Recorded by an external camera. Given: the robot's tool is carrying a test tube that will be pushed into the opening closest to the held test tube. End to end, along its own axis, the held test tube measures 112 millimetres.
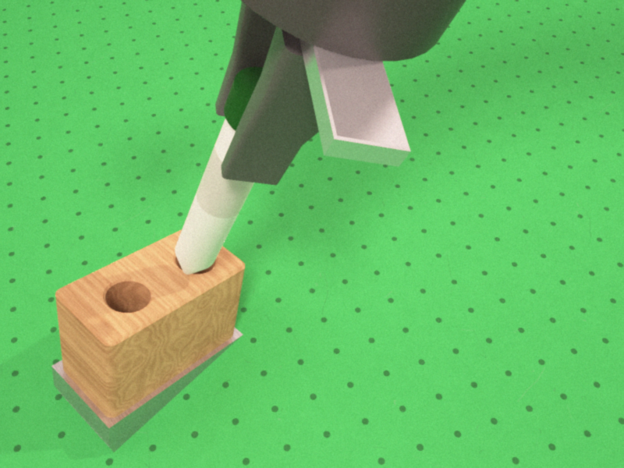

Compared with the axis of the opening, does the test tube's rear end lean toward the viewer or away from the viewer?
Toward
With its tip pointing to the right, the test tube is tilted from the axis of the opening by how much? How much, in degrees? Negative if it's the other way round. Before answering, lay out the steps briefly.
Tip at (187, 270)
50 mm back along its center line: (215, 207)
If it were straight, that would be at (196, 179)
The difference has a component of 22.2 px to the right
At about 2.59 px/mm, that's 22.2 / 2.59 = 8.6 mm
Its rear end leans asin(8.6 / 50) = 10° that way, so its tip points to the left
Answer: -10
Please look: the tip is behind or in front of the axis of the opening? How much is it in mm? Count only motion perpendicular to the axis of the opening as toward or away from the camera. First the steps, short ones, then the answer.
Tip at (187, 270), opening at (195, 258)
Gap along the axis ≈ 2.7 mm
Pushed straight in, it lands at (187, 274)
Its miss has a component of 16.5 px toward the viewer
Scale that way ≈ 1.49 px/mm
Offset = 16.5 / 1.49 = 11.1 mm
Answer: In front, 11.1 mm
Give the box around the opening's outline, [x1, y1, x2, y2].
[175, 245, 215, 272]
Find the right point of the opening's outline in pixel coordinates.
(215, 260)
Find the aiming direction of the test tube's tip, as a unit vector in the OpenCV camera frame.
[-0.38, 0.54, 0.76]
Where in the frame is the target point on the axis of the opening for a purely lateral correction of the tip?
(196, 254)
